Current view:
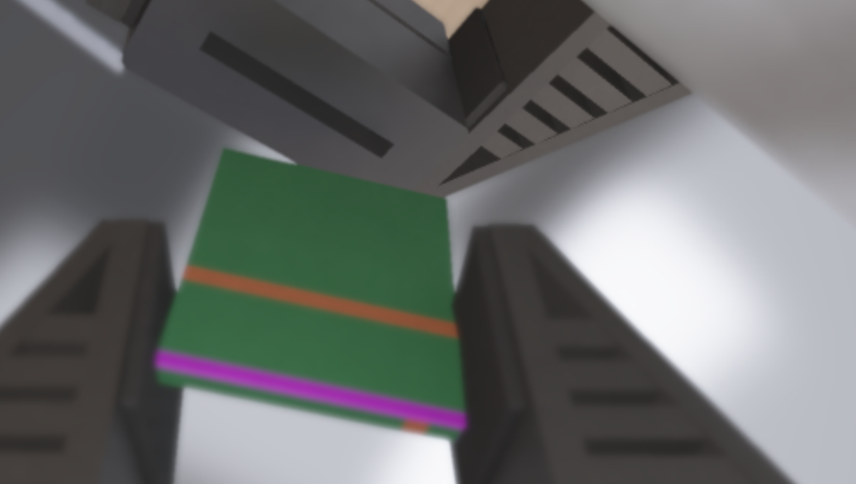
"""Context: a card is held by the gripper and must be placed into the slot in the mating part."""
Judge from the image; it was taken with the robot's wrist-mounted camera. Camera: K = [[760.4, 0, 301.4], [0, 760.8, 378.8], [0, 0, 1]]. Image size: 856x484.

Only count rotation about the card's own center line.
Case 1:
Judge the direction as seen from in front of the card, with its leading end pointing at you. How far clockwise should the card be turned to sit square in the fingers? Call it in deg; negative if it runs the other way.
10.5

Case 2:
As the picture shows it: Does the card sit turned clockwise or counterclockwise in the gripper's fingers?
clockwise
